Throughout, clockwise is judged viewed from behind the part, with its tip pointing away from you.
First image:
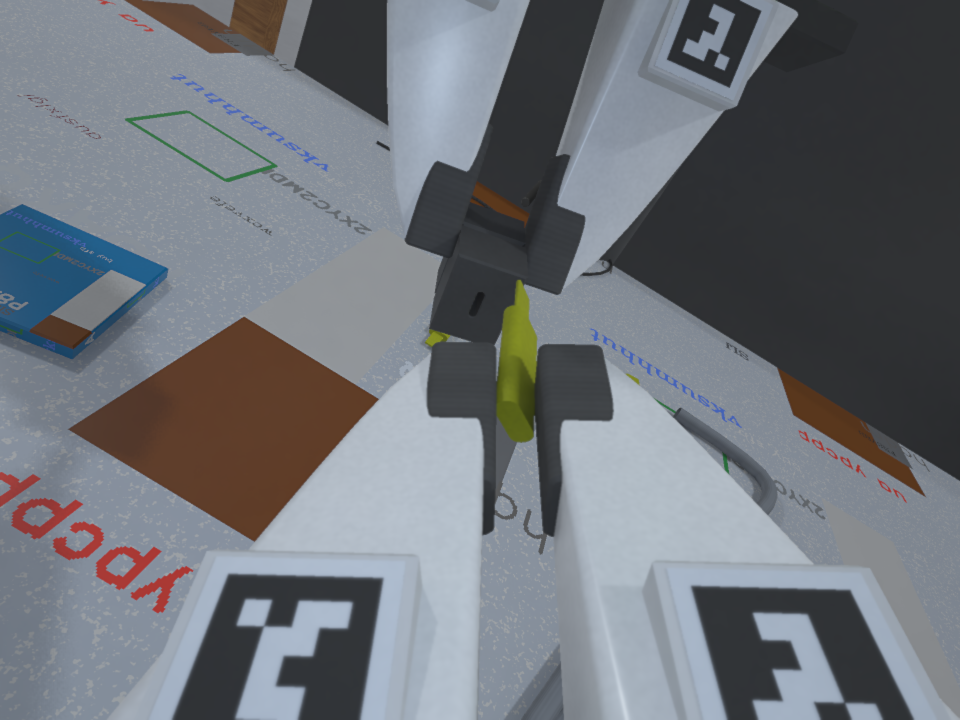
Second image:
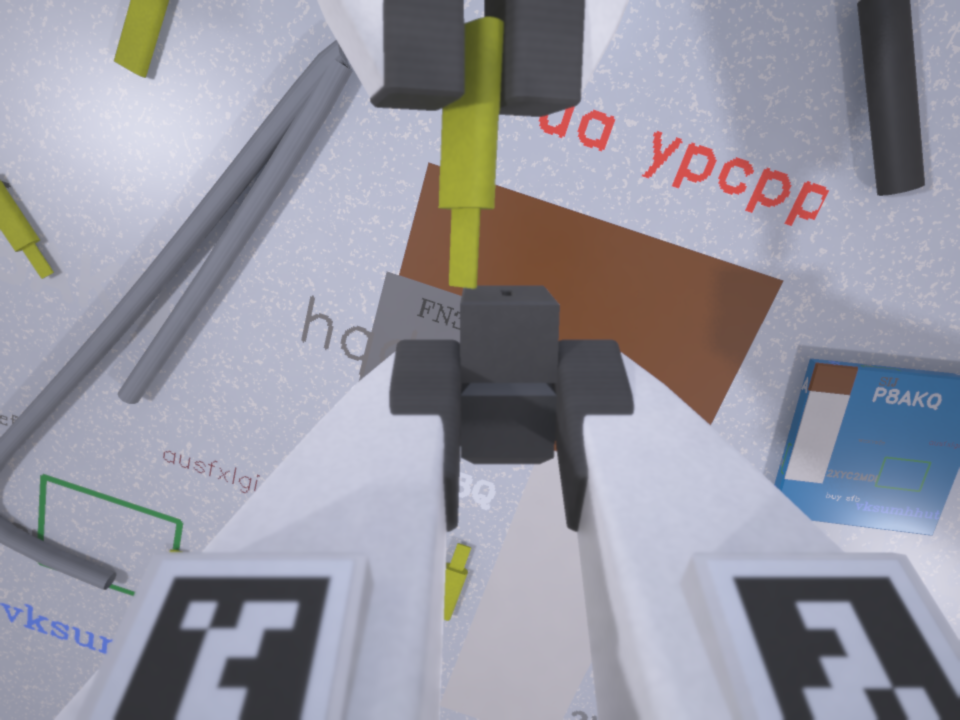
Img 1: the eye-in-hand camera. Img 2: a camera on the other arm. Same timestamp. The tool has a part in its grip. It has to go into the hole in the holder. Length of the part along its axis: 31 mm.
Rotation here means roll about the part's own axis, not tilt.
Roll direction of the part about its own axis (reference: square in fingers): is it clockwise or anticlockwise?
Anticlockwise
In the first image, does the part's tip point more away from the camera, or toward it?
Away
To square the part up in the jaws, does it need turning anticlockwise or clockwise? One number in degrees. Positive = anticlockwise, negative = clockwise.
-24
